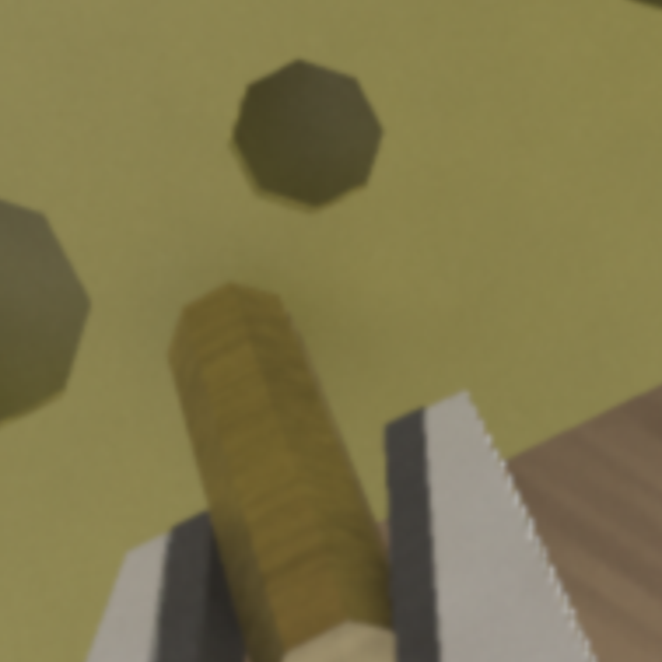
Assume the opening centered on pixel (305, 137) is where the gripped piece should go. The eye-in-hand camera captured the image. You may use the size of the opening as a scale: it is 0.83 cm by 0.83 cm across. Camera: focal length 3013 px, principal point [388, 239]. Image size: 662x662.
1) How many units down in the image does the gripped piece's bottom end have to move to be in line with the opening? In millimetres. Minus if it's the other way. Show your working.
Tip at [234, 346], opening at [305, 137]
Gap along the axis ≈ 2.0 mm
Pushed straight in, it lands at [238, 338]
Its miss has a component of 202.2 px down in the image
Scale that way ≈ 17.28 px/mm
Offset = 202.2 / 17.28 = 11.7 mm
Final answer: -11.7

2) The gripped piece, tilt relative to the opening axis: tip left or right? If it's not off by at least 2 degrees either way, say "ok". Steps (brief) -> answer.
Tip at [234, 346]
30 mm back along its center line: [307, 564]
If it were straight, that would be at [167, 480]
The difference has a component of 136.9 px right
At about 21.13 px/mm, that's 136.9 / 21.13 = 6.5 mm
Its back end leans asin(6.5 / 30) = 13° that way, so its tip points left
Final answer: Left

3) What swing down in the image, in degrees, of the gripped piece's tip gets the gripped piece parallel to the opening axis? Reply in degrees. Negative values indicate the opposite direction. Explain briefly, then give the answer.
Tip at [234, 346]
30 mm back along its center line: [307, 564]
If it were straight, that would be at [167, 480]
The difference has a component of 86.9 px down in the image
At about 20.53 px/mm, that's 86.9 / 20.53 = 4.2 mm
Its back end leans asin(4.2 / 30) = 8° that way, so its tip points up in the image
Final answer: 8
